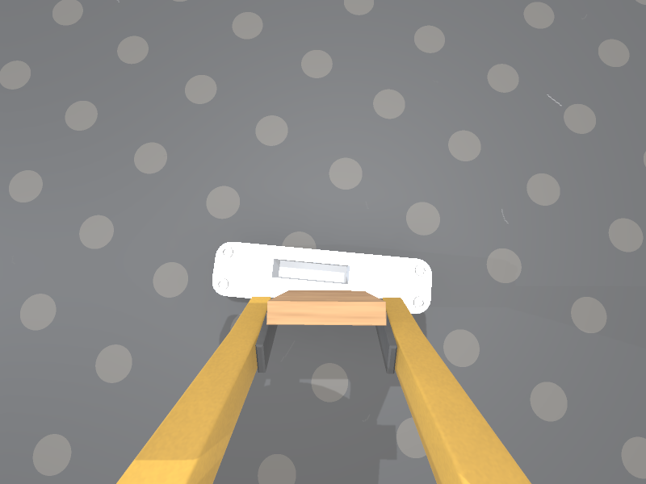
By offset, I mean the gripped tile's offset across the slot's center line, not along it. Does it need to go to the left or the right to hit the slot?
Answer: left

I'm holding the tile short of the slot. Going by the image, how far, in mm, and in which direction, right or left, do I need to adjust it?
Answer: 7.9 mm, left

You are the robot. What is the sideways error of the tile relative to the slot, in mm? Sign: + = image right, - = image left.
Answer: +7.9 mm

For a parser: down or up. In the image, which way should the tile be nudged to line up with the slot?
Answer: up

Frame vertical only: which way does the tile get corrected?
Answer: Toward the top

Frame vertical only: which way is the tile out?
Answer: Toward the bottom

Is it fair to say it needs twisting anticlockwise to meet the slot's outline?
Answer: No
